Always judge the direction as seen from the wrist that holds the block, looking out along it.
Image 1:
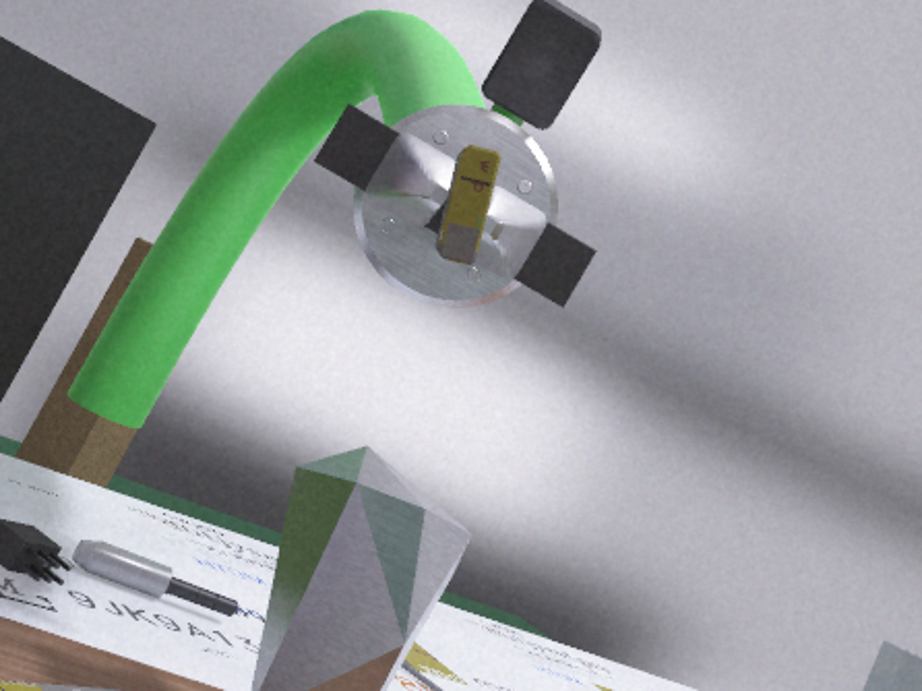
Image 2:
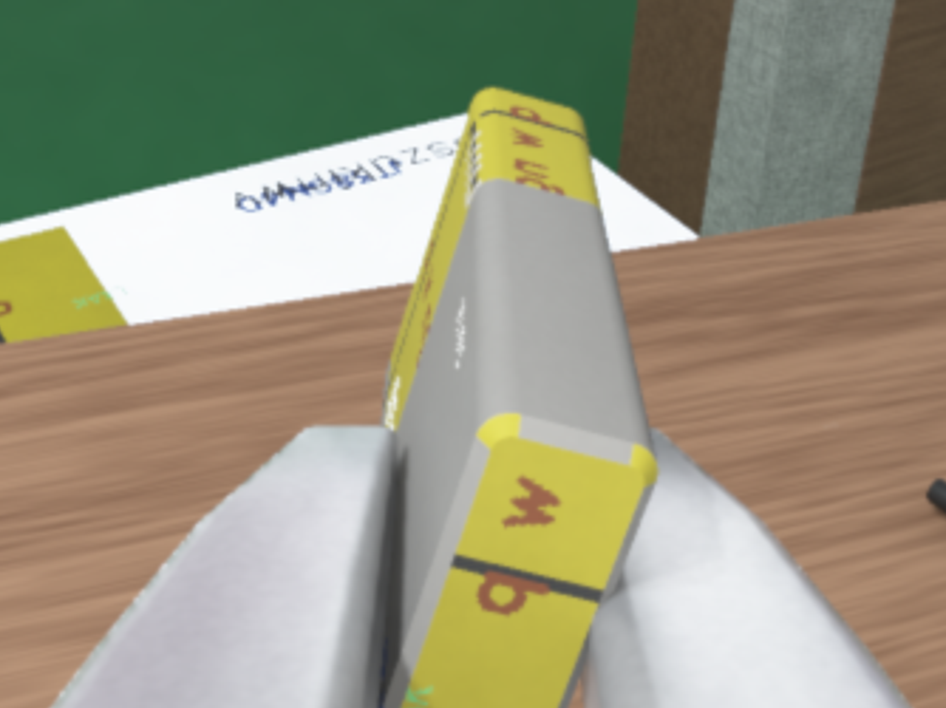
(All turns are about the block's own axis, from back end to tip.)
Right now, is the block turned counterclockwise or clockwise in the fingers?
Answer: clockwise

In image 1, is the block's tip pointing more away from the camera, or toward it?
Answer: toward
